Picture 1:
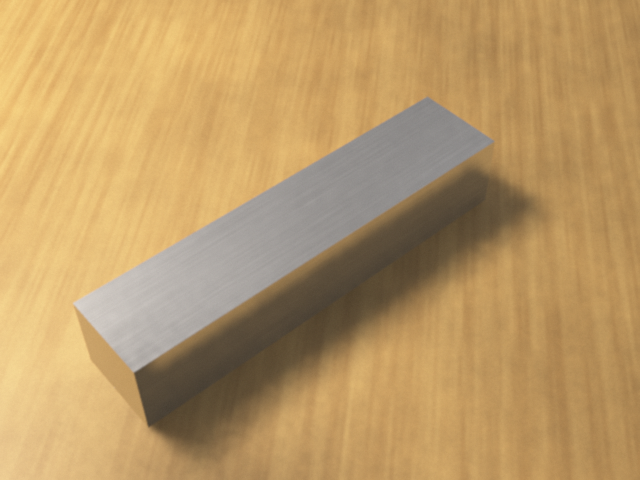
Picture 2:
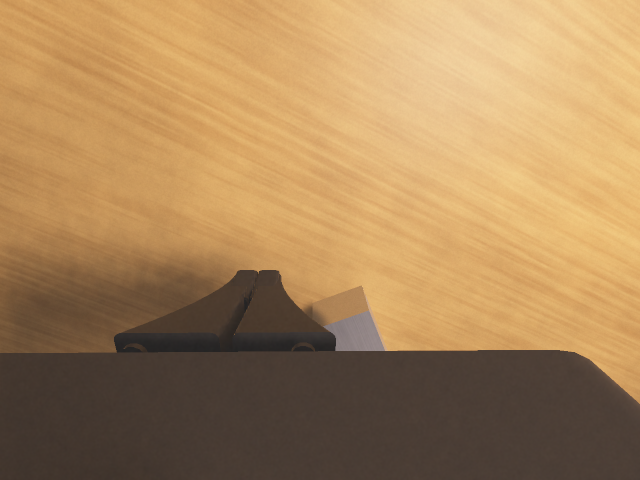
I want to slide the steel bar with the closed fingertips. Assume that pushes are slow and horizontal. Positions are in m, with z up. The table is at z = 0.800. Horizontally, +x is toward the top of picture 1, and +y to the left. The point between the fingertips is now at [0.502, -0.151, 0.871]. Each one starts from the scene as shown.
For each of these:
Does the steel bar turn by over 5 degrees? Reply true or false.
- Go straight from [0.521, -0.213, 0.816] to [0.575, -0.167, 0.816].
true
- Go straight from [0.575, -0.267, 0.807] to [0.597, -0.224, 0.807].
false
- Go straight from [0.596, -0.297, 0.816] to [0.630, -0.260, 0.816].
true
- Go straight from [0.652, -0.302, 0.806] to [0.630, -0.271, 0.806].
false
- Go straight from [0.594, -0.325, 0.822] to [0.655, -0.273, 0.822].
true
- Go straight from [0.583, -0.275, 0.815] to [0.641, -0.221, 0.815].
true
